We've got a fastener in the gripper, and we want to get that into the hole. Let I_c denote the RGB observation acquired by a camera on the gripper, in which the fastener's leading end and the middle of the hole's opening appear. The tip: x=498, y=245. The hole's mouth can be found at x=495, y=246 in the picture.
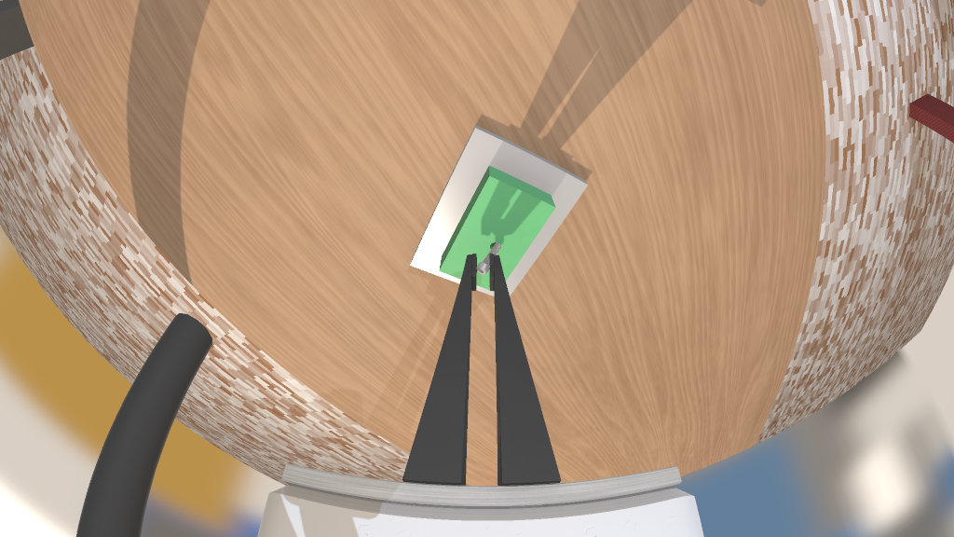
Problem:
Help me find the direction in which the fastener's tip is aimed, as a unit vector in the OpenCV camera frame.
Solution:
[0.50, -0.72, 0.47]

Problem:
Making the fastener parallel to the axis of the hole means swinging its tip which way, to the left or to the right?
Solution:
Left

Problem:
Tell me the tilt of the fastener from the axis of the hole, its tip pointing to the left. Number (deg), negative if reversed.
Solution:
-31

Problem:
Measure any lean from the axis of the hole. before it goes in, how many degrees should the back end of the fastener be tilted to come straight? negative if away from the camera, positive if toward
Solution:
+16°

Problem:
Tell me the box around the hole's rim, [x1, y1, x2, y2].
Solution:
[489, 242, 500, 250]

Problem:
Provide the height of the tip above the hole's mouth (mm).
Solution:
1.2

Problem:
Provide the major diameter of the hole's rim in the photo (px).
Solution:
10

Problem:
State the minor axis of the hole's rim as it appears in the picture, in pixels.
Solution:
8

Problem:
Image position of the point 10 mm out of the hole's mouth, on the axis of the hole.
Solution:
x=495, y=257

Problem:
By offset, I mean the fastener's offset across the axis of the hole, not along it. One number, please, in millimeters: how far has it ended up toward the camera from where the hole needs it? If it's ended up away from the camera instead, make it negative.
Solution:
+1.6 mm

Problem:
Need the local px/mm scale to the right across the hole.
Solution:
1.9

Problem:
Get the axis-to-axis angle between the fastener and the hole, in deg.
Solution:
34
